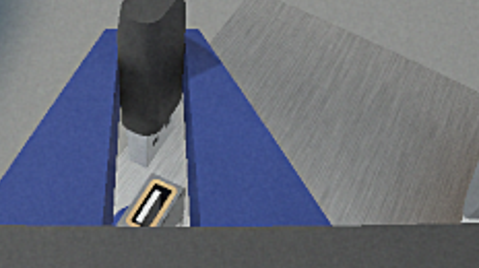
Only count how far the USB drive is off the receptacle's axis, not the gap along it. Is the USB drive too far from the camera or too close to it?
Too close to the camera, by 1.4 mm.

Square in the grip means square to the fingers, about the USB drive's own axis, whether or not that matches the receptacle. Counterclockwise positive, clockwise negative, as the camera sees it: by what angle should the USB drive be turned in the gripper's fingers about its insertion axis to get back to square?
29.0°

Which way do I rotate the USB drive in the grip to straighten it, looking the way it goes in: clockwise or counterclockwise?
counterclockwise
